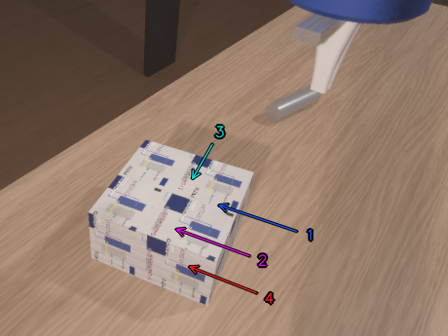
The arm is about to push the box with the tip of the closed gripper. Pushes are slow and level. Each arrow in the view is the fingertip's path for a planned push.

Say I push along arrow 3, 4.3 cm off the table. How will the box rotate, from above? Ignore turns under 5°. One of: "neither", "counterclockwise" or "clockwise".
neither
